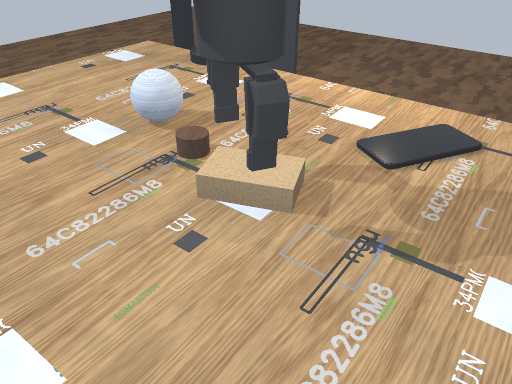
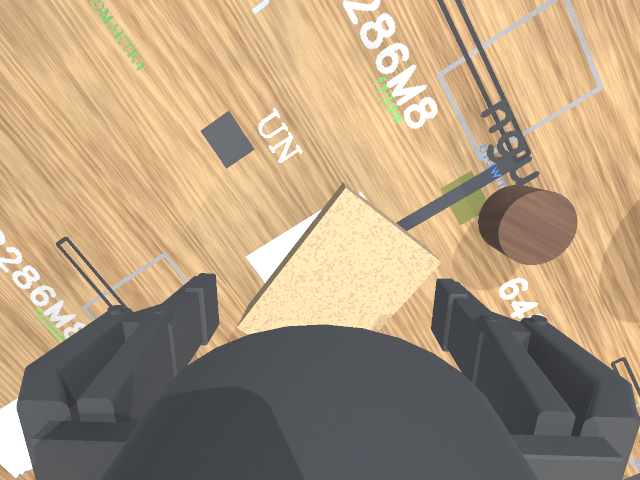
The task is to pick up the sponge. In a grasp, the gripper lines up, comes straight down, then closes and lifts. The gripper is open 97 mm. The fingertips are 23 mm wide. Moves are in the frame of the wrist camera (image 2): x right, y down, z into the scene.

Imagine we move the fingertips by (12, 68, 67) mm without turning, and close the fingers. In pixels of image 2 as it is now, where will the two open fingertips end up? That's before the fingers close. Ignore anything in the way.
(267, 386) and (417, 390)

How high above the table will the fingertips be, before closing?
15 mm

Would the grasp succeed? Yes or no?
No

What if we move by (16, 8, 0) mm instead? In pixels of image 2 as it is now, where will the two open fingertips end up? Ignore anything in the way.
(253, 317) and (469, 323)

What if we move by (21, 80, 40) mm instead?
(275, 428) and (447, 433)

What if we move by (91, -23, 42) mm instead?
(397, 247) and (567, 250)

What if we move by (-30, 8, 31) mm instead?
(179, 305) and (357, 309)
